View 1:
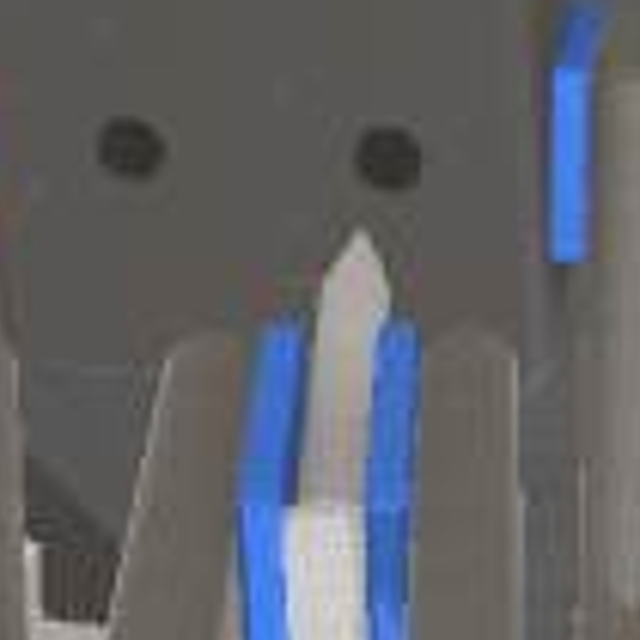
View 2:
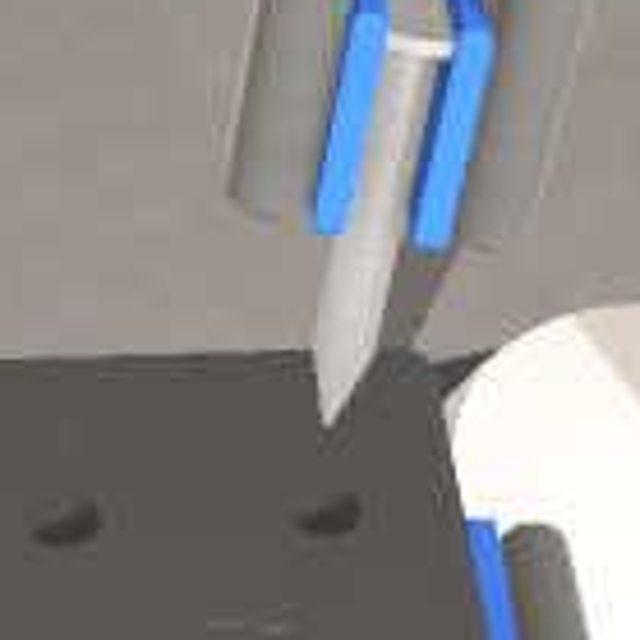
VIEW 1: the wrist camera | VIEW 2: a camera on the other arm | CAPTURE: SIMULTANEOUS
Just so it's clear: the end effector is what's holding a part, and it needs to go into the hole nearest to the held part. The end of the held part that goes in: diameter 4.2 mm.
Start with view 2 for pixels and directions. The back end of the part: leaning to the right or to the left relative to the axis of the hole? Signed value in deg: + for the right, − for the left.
10
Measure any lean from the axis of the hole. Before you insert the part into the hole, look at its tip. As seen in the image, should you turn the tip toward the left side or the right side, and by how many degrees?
The right side, 10 degrees
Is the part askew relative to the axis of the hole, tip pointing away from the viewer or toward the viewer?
Toward
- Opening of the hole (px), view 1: (387, 159)
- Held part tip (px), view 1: (361, 233)
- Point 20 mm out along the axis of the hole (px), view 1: (316, 349)
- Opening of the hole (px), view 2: (326, 511)
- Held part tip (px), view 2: (326, 423)
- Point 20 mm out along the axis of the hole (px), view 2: (328, 276)
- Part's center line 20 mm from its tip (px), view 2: (381, 172)
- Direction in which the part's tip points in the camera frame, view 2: [-0.18, 0.92, 0.36]
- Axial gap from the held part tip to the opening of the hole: 8 mm
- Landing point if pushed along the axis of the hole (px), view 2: (326, 514)
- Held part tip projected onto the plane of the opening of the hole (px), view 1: (387, 163)
